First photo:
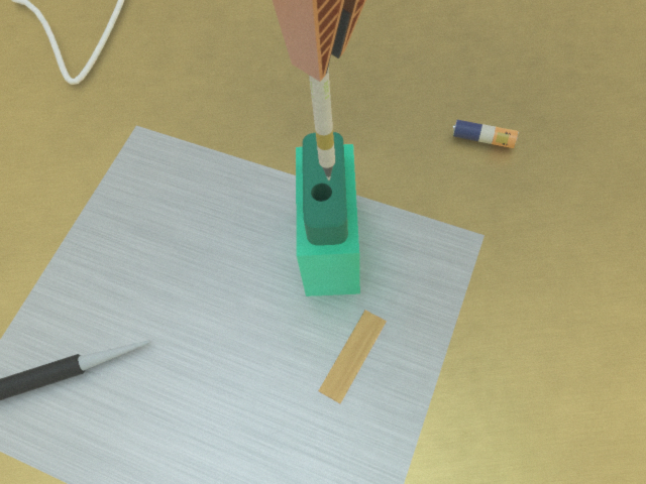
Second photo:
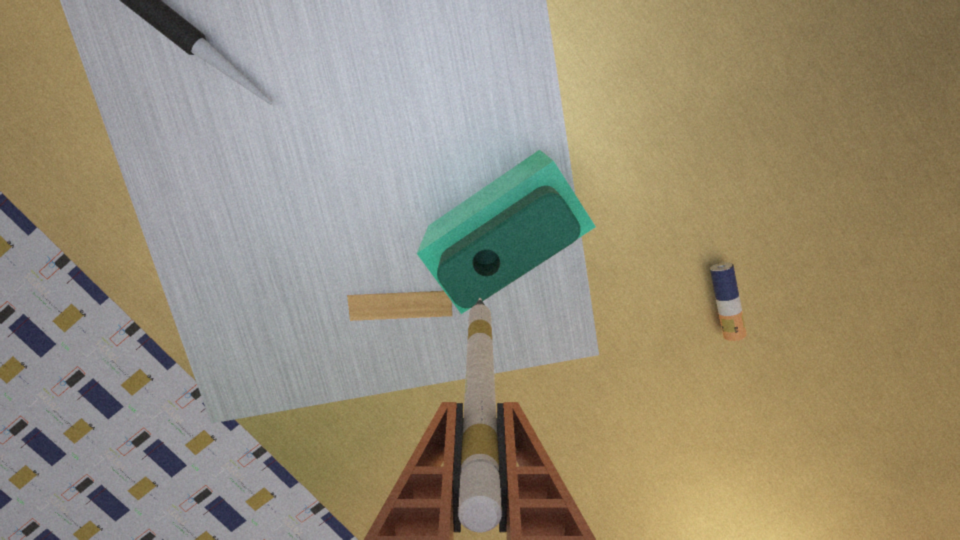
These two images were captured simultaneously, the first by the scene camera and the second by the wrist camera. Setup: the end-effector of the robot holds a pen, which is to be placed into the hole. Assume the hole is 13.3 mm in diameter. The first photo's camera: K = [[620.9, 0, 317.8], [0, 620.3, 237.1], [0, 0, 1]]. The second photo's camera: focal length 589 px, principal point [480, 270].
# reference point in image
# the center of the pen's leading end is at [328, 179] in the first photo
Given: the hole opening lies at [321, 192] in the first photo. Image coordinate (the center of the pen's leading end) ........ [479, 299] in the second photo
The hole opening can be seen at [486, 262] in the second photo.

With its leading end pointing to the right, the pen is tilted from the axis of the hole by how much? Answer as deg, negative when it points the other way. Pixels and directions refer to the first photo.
0
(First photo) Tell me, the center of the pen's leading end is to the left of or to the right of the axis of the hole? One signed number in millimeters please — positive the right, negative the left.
5.2
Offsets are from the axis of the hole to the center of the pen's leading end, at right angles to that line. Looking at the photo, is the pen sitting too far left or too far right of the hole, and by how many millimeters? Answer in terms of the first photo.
Too far right, 5.2 mm
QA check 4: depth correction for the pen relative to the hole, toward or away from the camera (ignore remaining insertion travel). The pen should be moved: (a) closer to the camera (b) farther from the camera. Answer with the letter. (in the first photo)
b
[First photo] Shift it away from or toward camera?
Away
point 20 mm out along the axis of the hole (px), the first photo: [319, 175]
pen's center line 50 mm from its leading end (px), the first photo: [323, 128]
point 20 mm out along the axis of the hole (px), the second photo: [486, 274]
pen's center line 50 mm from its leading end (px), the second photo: [479, 344]
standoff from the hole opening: 26.7 mm
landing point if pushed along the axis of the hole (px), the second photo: [479, 281]
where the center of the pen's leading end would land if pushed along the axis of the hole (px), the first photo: [331, 202]
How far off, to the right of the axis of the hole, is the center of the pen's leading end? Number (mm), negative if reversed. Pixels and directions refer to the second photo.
-3.2
